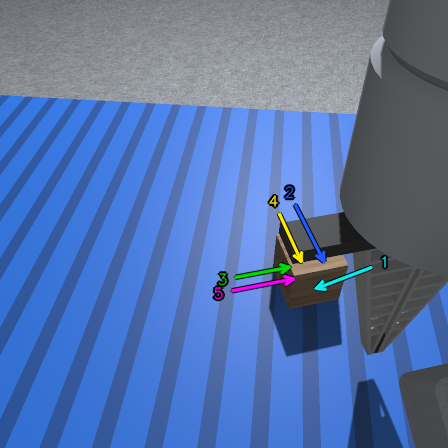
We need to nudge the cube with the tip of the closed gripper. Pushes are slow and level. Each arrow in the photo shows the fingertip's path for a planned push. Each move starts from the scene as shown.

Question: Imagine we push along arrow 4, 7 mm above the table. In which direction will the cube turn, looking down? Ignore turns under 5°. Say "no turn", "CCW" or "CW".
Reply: no turn

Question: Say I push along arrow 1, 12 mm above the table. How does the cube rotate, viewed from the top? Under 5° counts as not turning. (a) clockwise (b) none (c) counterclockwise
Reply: a

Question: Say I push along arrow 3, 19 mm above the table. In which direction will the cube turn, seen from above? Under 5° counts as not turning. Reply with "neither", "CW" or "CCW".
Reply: neither
